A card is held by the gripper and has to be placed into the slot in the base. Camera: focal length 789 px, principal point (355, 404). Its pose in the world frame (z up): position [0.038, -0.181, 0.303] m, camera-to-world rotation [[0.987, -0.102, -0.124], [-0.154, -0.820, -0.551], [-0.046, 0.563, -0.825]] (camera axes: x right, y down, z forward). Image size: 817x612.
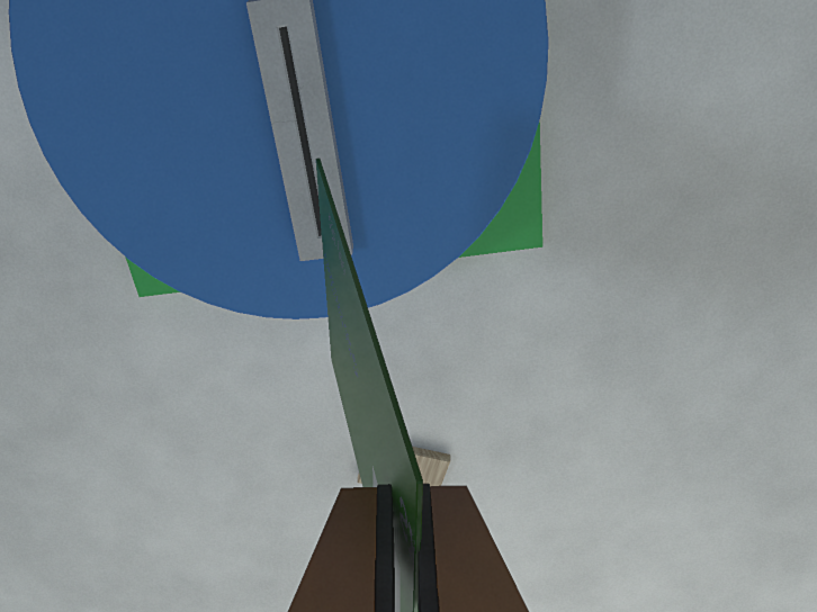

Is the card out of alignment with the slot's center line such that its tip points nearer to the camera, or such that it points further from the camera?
Nearer

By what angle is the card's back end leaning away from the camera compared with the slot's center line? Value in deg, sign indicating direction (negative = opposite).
6

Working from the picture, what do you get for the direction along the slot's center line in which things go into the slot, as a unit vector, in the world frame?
[0.00, 0.00, -1.00]

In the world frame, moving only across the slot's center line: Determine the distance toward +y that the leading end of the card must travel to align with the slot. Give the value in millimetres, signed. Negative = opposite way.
16.1

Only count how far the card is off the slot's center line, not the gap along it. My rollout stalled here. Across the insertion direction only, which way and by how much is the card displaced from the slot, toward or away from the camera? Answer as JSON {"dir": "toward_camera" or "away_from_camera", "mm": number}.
{"dir": "away_from_camera", "mm": 11.7}

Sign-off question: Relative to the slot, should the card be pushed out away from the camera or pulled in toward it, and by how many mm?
In toward the camera, 11.7 mm

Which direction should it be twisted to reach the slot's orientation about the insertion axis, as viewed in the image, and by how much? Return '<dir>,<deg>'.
counterclockwise,6

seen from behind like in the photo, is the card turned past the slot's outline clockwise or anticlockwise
clockwise

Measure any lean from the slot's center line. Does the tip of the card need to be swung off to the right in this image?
Yes.

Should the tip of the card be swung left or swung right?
It should be swung right.

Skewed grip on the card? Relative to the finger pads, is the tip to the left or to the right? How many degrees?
12° left
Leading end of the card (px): (326, 269)
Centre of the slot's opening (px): (303, 139)
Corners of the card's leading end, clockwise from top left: (315, 164), (320, 163), (334, 354), (330, 355)
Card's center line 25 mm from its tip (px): (345, 339)
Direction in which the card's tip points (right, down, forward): [-0.18, -0.69, 0.70]
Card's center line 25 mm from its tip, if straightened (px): (316, 322)
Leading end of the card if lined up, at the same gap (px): (280, 204)
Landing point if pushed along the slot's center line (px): (339, 194)
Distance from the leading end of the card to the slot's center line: 17.5 mm
